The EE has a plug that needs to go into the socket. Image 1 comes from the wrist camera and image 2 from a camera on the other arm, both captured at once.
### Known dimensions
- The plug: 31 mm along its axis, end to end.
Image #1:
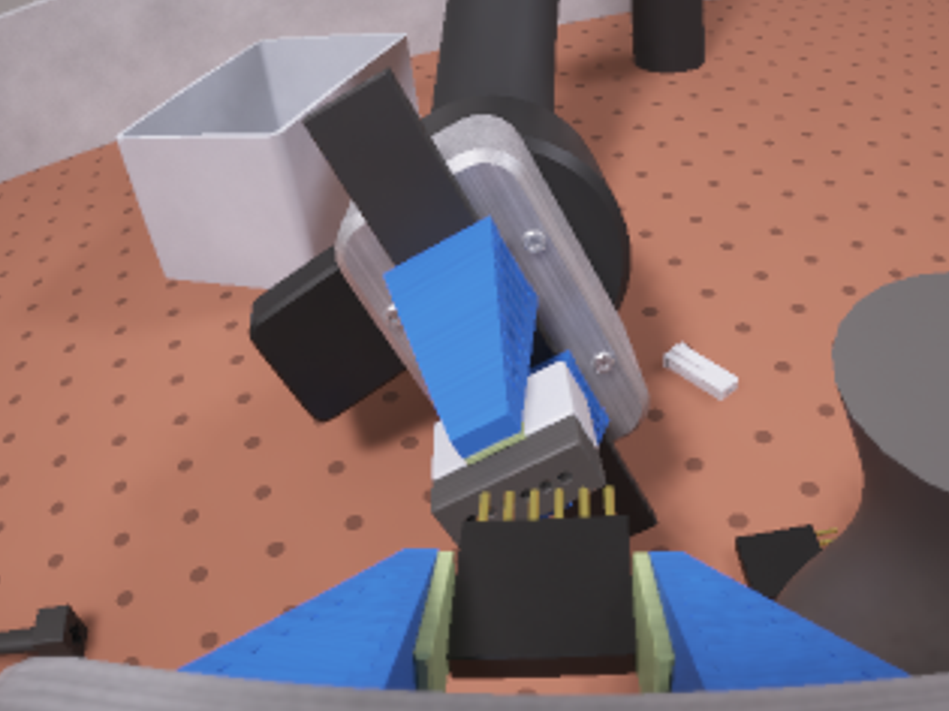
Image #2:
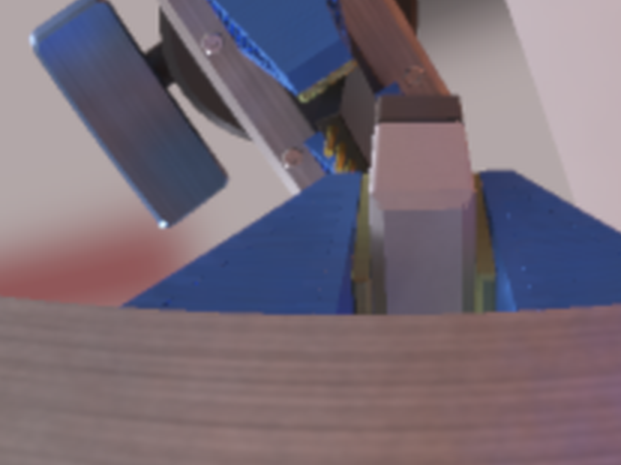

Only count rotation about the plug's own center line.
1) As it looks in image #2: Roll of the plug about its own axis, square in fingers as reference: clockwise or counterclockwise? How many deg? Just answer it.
Clockwise, 5°
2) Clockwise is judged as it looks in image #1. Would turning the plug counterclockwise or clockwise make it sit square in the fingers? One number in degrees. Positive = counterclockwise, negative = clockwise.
-5
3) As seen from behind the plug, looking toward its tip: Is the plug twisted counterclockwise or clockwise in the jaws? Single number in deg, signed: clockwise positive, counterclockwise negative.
-5
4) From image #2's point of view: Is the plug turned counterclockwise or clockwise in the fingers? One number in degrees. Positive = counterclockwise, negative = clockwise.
-5
